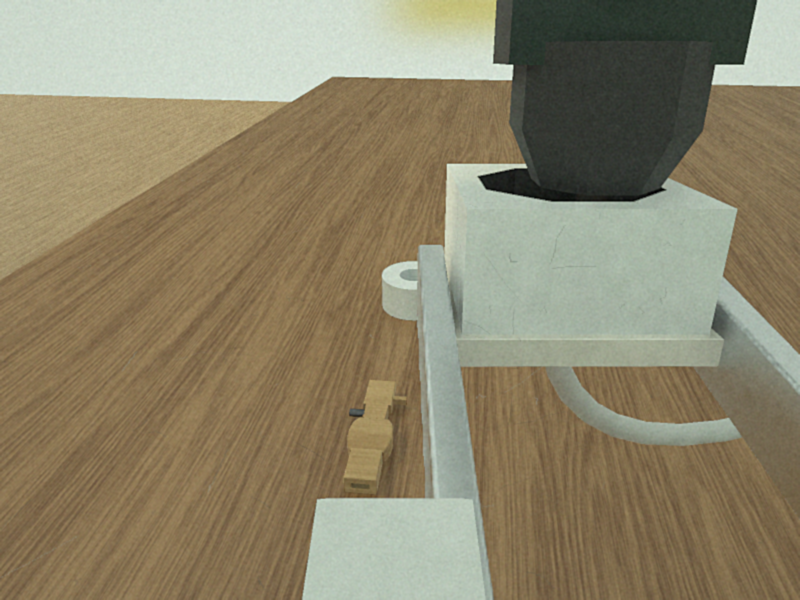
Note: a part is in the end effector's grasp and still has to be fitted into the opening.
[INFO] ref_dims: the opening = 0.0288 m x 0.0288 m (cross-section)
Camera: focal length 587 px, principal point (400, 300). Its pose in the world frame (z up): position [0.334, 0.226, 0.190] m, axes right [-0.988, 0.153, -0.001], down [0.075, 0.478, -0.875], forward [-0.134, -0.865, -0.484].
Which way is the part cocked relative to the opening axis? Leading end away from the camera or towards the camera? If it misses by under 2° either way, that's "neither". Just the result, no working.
neither

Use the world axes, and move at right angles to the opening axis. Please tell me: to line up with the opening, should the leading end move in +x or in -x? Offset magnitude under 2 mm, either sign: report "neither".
+x

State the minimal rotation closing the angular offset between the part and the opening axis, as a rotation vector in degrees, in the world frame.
[0, 0, 0]

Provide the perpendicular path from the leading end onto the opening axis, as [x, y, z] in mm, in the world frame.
[3.9, -1.8, -0.1]

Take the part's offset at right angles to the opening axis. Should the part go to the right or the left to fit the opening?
It should go to the left.
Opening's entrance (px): (566, 182)
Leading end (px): (593, 182)
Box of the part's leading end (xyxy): [532, 172, 657, 195]
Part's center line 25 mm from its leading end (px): (614, 15)
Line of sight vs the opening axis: 79°
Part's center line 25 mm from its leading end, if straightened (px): (614, 15)
